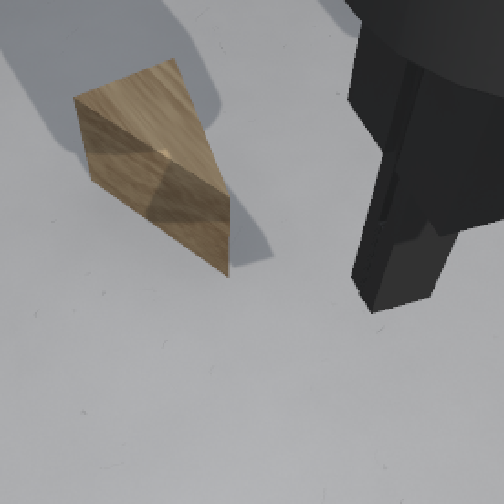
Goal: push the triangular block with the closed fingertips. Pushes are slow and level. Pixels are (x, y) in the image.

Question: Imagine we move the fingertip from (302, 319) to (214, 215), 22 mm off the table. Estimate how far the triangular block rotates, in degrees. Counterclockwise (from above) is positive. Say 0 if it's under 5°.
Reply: 0
